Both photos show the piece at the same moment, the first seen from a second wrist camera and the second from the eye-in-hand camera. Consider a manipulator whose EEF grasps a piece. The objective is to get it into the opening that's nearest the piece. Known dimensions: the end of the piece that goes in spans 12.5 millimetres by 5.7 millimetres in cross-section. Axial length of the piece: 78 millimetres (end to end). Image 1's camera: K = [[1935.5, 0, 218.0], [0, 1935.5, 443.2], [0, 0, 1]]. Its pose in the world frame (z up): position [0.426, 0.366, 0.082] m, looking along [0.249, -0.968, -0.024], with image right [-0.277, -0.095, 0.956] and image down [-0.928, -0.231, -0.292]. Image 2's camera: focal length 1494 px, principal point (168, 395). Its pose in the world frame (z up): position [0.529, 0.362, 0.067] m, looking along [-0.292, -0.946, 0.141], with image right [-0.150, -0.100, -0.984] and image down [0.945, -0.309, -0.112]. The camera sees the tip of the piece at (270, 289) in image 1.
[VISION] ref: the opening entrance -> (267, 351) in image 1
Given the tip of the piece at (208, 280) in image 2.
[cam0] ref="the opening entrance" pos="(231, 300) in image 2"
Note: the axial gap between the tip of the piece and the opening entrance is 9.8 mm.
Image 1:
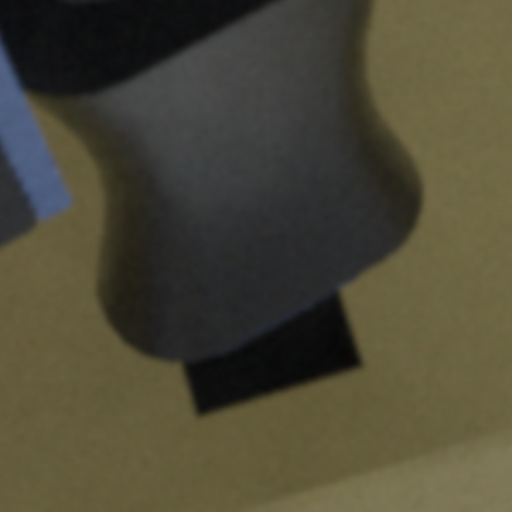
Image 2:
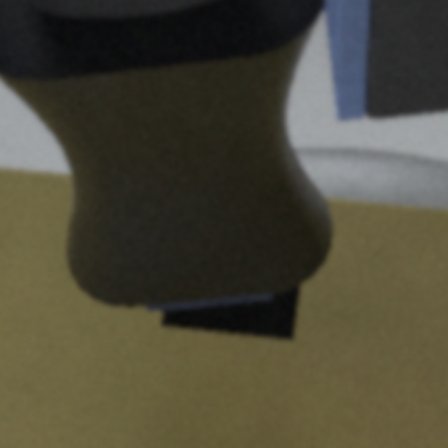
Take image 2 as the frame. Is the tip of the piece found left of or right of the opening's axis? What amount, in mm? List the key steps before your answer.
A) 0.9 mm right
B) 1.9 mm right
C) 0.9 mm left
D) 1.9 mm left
Tip at (208, 280), opening at (231, 300)
Gap along the axis ≈ 9.8 mm
Pushed straight in, it lands at (215, 312)
Its miss has a component of 18.0 px left
Scale that way ≈ 9.41 px/mm
Offset = 18.0 / 9.41 = 1.9 mm
Answer: D
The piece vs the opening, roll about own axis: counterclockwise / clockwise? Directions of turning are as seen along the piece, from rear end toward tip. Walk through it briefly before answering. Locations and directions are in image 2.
Across its tip, its midline runs from (149, 286) to (267, 274)
Matched to the opening, that would run from (149, 274) to (267, 286)
So it's rolled about 13° counterclockwise
Answer: Counterclockwise
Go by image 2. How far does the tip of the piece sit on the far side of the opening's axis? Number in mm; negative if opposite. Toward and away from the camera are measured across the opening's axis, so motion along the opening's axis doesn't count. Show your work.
Image 2: tip at (208, 280), opening at (231, 300)
Image 1: tip at (270, 289), opening at (267, 351)
Let g be the gap along the axis, d the offset away from image 2's camera, and s the offset to the right in image 2
s ≈ -1.9 mm
In image 2 it looks 2.5 mm out along the axis: 0.34 g + 0.94 d + 0.02 s = 2.5
In image 1 it looks 4.6 mm out along the axis: 0.32 g - 0.88 d - 0.35 s = 4.6
Solving: g = 9.9 mm, d = -0.9 mm
Answer: -0.9
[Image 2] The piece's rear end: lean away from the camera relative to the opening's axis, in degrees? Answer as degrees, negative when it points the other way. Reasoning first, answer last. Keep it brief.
If it were straight, the piece would be seen about 21° from end-on
It's seen about 21° from end-on
Its rear end leans 21 - 21 = 0°
Answer: 0
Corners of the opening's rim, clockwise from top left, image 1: (172, 335), (338, 284), (364, 367), (196, 418)
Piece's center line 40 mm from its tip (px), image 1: (216, 55)
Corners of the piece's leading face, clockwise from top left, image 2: (147, 261), (264, 248), (269, 299), (150, 311)
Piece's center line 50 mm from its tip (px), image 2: (149, 21)
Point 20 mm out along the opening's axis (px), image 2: (217, 229)
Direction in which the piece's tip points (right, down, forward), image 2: [0.11, 0.28, 0.95]
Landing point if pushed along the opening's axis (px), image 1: (280, 329)
